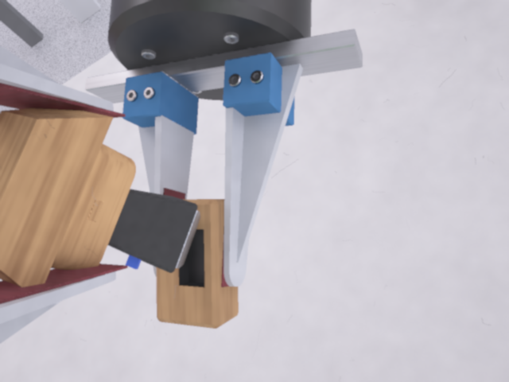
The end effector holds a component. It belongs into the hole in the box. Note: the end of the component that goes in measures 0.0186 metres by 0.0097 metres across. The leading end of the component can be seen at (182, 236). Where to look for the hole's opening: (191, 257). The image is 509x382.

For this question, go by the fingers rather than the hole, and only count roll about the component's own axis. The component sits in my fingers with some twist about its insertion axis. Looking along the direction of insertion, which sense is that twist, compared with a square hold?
Clockwise
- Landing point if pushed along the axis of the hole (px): (189, 235)

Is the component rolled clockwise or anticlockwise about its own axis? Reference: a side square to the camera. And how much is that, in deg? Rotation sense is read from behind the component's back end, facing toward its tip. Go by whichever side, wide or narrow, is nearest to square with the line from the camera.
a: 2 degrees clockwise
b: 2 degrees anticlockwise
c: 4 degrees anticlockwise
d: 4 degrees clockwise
a
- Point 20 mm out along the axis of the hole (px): (153, 267)
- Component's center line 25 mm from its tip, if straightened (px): (129, 245)
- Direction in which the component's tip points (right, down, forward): [0.38, 0.27, 0.88]

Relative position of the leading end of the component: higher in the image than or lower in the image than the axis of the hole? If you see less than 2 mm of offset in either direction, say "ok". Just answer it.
Higher

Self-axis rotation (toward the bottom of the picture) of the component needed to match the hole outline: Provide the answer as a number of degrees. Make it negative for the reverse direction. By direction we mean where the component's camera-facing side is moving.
-15

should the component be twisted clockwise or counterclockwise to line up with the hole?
counterclockwise

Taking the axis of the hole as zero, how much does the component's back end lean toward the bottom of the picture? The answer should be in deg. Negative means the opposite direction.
-14
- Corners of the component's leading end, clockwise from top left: (180, 210), (200, 217), (183, 264), (163, 256)
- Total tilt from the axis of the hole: 15 degrees
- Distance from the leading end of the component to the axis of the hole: 7 mm
